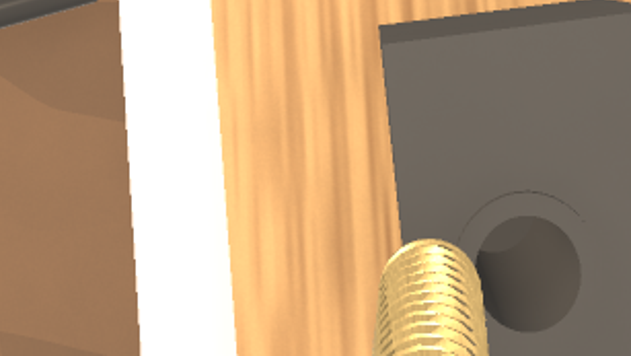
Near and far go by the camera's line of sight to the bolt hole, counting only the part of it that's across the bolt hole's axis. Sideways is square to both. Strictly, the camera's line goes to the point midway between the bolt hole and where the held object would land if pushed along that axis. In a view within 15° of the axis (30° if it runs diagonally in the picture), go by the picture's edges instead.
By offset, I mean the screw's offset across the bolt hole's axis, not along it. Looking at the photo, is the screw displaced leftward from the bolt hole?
Yes
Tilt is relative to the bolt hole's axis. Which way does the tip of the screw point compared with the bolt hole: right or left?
Right
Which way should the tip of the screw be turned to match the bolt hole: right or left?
Left
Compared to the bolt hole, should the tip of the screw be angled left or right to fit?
Left.
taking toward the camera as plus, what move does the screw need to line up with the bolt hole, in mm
-7.5 mm
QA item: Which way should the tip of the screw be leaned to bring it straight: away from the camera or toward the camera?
The tip should be leaned 9° away from the camera.
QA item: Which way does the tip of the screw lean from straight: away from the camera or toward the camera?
The tip leans 9° toward the camera.
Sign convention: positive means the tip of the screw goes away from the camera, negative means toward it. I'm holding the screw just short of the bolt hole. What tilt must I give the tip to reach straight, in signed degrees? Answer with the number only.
9
